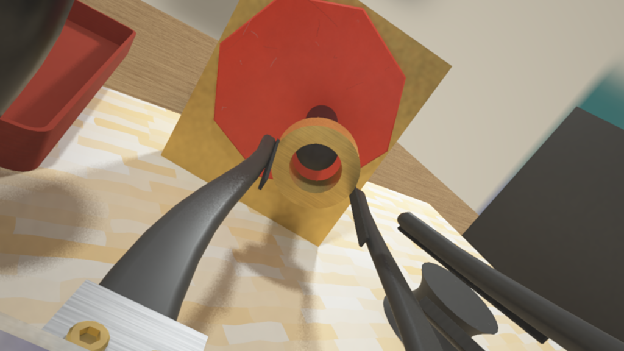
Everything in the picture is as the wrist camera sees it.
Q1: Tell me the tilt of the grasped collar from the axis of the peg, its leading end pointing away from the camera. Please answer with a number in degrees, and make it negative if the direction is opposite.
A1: -2

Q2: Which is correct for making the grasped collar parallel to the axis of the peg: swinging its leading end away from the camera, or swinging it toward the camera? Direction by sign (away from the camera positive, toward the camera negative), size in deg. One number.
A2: 2

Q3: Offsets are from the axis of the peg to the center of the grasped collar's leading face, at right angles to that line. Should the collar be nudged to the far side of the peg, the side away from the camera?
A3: No

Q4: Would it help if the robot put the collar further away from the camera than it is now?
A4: No
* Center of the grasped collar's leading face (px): [317, 157]
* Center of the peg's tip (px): [316, 150]
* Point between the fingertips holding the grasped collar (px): [314, 166]
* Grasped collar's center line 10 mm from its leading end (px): [315, 166]
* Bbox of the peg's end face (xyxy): [295, 129, 338, 170]
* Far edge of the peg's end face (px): [314, 170]
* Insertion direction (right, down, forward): [0.05, -0.35, 0.94]
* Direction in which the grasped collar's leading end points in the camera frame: [0.05, -0.38, 0.92]
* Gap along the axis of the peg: 2.5 mm
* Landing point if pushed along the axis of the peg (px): [317, 156]
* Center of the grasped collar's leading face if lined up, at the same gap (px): [316, 152]
